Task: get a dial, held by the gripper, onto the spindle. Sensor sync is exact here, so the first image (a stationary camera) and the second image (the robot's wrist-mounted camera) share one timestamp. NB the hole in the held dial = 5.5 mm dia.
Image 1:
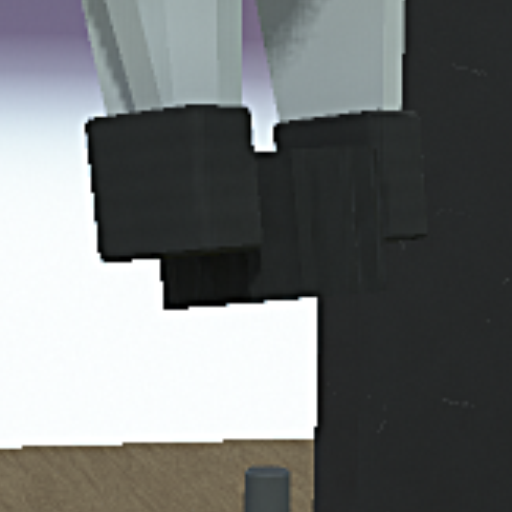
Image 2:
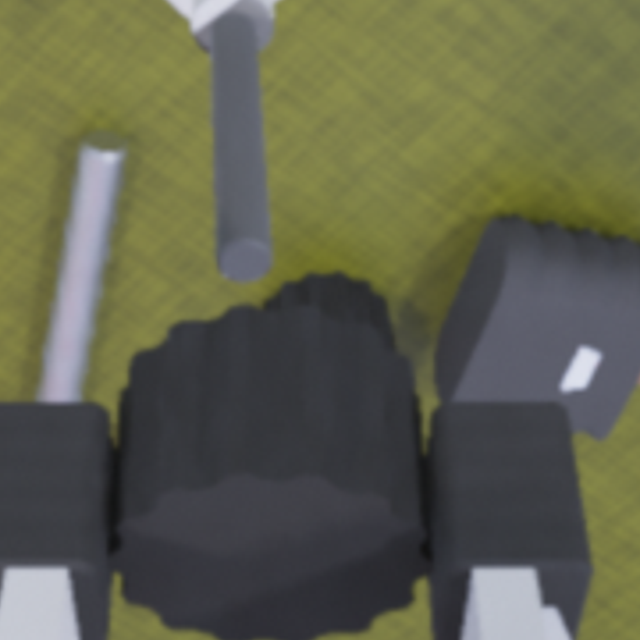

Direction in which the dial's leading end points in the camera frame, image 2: [0.00, -0.68, 0.74]
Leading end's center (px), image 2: (270, 398)
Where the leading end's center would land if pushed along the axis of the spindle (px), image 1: (273, 473)
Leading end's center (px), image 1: (276, 300)
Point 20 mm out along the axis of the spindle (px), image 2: (252, 421)
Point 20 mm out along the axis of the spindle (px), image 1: (270, 290)

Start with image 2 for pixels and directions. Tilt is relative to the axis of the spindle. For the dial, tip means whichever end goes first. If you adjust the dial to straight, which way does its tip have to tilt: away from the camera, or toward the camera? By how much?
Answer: Away from the camera, 9.1 degrees

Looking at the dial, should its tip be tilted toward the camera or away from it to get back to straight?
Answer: away
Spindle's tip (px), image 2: (244, 263)

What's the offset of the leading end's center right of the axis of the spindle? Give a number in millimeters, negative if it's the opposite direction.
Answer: 1.6

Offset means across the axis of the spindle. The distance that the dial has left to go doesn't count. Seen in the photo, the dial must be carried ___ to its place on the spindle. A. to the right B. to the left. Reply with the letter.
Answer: B
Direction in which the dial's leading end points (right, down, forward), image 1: [0.09, 0.98, 0.17]
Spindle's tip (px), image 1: (267, 469)
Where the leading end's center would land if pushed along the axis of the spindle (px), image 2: (260, 247)

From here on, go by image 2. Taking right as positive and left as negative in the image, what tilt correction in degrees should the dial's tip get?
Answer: -2.8°

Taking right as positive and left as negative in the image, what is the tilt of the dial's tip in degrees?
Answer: 2.8°

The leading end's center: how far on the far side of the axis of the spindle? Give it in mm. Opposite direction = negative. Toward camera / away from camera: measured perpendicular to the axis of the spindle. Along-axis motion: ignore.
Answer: -1.7
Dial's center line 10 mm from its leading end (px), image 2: (270, 505)
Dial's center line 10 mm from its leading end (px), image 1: (267, 207)
